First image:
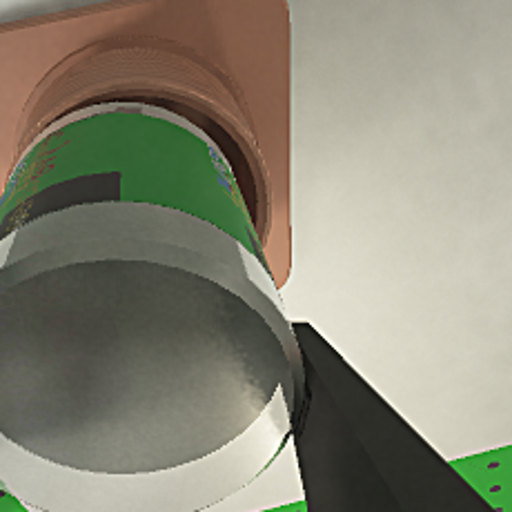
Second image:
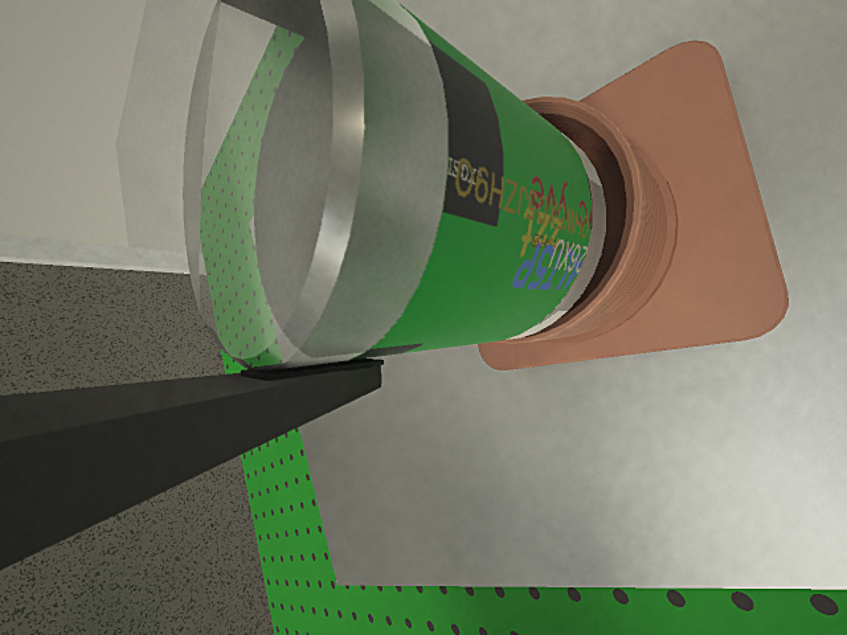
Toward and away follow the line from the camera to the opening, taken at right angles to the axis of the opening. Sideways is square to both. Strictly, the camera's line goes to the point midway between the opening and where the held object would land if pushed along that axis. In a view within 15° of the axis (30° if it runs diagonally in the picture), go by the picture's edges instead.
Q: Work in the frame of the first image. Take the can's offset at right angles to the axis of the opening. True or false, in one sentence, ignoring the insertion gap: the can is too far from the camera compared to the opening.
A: False, it is not too far from the camera.
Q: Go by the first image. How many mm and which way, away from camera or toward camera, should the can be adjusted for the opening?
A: 1.4 mm away from the camera.
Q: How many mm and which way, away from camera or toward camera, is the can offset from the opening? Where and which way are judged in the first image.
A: 1.4 mm toward the camera.
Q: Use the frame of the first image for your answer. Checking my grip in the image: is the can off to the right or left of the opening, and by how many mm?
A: Left, 3.5 mm
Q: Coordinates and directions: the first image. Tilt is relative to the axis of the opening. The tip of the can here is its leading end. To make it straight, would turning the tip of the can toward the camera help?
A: Yes
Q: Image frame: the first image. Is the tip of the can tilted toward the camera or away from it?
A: away
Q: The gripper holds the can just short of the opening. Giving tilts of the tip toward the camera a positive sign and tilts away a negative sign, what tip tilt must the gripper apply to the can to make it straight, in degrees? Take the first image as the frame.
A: +2.1°
